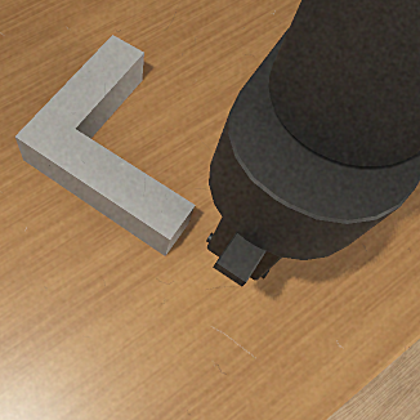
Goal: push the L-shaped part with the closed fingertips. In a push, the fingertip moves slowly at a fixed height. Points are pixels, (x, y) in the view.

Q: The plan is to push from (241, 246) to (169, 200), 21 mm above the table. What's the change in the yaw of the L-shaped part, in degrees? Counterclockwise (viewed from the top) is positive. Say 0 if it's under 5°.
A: 0
